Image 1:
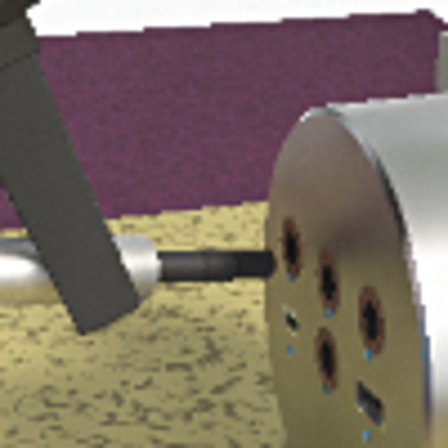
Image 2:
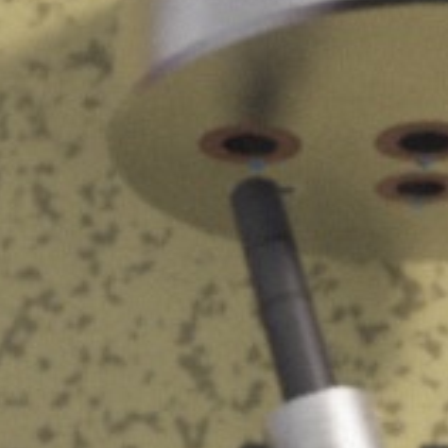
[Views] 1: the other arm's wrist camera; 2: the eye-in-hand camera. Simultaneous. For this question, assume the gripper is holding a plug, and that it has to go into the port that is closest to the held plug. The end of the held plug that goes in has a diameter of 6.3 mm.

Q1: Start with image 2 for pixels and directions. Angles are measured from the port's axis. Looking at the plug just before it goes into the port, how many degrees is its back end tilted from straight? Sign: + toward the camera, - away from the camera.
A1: +13°

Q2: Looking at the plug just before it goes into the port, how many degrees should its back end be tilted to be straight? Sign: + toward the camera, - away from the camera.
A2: -13°

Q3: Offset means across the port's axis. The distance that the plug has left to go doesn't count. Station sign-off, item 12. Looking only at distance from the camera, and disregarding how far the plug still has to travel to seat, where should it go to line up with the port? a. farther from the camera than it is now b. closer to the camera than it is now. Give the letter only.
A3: b

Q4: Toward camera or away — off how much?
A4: 2.7 mm away from the camera.

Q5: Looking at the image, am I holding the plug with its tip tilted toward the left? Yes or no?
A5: Yes

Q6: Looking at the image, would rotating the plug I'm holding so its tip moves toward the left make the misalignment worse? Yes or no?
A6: Yes

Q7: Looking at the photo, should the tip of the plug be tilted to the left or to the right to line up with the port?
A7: To the right.
